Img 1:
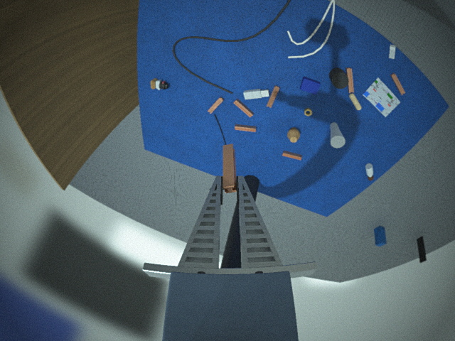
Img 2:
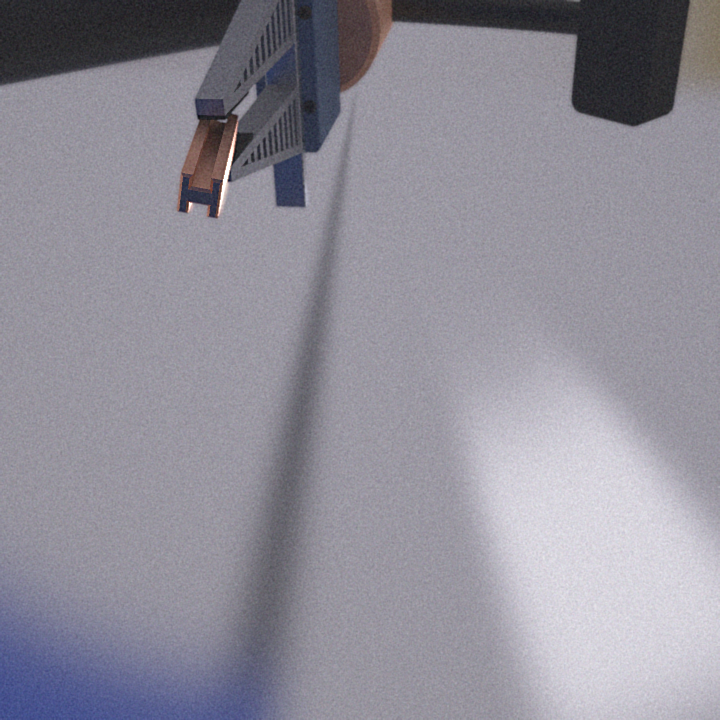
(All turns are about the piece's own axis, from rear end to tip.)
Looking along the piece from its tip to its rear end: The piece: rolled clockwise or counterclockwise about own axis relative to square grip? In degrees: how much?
13° clockwise

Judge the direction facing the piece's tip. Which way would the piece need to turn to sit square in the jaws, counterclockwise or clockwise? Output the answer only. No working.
Counterclockwise

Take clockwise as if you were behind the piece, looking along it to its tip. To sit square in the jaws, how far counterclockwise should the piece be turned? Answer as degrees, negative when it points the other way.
-13
